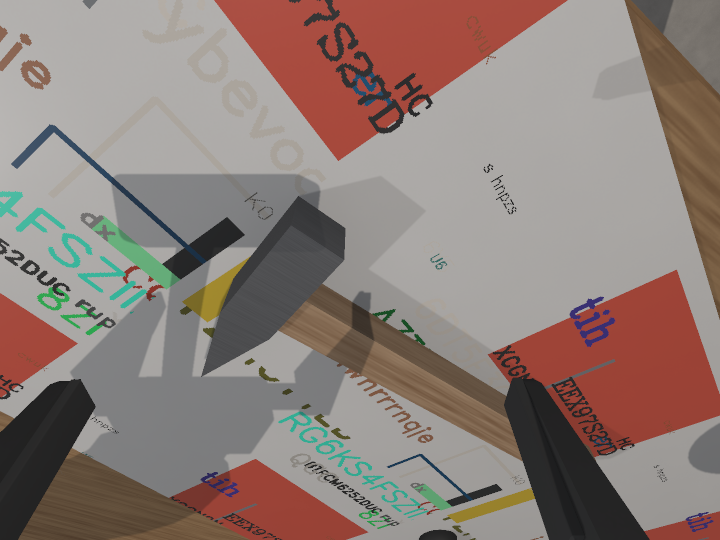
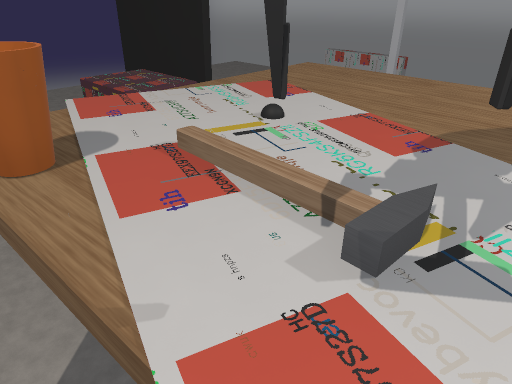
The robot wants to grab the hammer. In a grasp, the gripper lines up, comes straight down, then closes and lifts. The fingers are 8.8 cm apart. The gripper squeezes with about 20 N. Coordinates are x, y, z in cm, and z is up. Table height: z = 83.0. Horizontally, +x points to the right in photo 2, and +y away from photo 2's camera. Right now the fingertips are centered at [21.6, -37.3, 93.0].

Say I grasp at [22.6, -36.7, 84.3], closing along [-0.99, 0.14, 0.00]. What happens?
A finger catches its edge, and pushes it aside.
